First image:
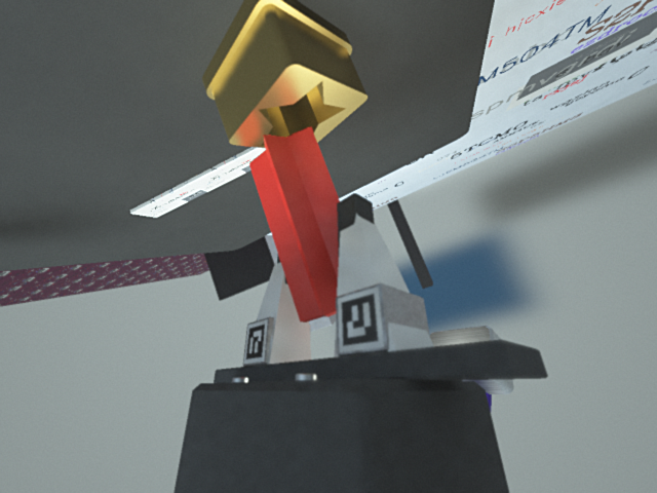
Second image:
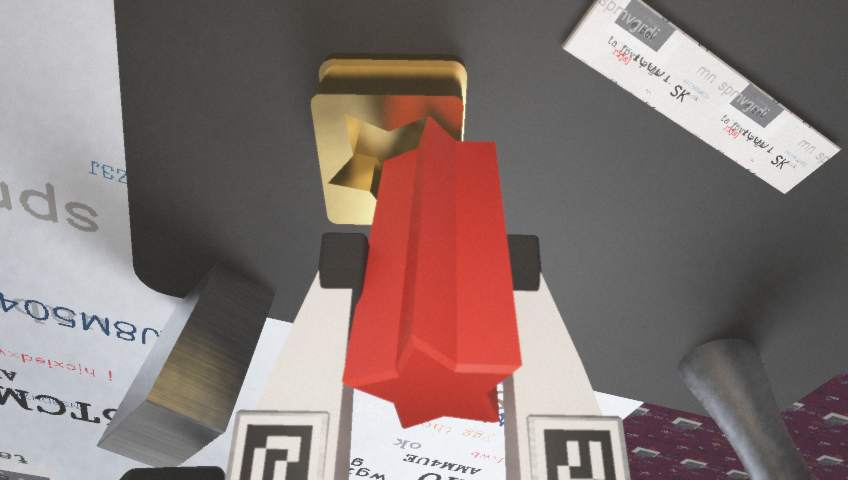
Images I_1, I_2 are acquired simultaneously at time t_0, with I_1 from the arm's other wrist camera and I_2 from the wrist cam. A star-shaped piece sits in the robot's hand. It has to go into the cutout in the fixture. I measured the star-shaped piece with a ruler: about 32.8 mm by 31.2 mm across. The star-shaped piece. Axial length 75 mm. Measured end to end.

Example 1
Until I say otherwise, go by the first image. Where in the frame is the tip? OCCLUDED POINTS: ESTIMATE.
[284, 148]
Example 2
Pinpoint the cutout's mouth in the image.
[300, 119]
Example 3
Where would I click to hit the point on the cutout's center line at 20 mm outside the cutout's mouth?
[317, 163]
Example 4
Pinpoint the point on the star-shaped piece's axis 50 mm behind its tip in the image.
[320, 252]
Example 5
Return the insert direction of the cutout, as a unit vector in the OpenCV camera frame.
[-0.35, -0.93, 0.13]
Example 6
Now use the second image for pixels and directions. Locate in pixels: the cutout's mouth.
[389, 166]
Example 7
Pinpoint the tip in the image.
[442, 164]
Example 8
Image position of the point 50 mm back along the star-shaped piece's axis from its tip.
[438, 291]
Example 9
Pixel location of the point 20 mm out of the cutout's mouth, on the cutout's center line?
[384, 203]
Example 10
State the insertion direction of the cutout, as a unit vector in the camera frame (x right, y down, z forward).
[0.02, -0.63, 0.77]
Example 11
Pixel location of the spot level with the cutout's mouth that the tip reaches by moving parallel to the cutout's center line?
[442, 160]
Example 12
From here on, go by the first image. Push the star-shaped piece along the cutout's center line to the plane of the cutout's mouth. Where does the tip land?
[282, 142]
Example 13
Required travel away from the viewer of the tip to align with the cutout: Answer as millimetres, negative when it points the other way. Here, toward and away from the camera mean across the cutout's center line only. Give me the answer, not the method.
-12.0
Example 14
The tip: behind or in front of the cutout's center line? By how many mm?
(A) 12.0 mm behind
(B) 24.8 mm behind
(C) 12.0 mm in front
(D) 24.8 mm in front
A
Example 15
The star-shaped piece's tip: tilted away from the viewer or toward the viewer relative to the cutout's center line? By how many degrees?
Away, 4 degrees
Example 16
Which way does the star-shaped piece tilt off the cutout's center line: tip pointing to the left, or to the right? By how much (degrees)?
Right, 1 degree
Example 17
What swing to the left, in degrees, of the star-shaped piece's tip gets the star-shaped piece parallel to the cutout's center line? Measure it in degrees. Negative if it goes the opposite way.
1
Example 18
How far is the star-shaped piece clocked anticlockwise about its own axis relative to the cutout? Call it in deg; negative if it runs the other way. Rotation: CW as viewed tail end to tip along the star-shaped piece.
-22
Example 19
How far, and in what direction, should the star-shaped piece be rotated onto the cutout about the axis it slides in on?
22 degrees counterclockwise
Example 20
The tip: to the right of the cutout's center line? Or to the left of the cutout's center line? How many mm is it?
Left, 10.8 mm
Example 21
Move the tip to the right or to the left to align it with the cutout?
Right
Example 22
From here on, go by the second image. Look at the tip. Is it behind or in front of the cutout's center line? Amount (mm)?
In front, 3.4 mm
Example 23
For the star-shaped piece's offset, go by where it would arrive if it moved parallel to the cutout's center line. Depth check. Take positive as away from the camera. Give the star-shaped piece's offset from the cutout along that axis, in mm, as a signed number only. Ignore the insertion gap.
-3.4
